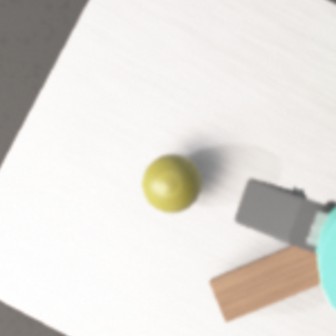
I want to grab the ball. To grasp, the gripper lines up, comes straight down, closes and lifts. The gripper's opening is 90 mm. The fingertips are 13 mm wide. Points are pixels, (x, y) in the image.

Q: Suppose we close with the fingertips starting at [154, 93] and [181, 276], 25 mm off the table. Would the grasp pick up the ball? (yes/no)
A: no
